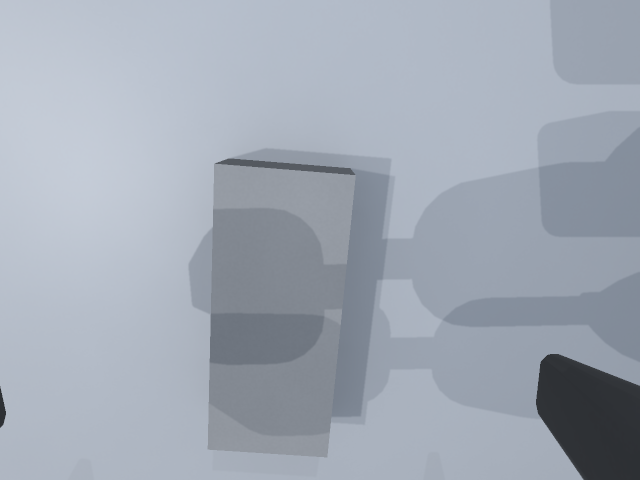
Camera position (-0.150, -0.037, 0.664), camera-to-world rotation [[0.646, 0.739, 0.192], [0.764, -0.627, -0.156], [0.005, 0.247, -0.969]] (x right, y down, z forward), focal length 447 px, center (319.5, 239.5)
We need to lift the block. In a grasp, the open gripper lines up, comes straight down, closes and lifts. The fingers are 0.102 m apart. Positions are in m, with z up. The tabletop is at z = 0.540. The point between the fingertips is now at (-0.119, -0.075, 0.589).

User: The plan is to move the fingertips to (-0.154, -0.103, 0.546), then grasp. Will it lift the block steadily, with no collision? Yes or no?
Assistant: No
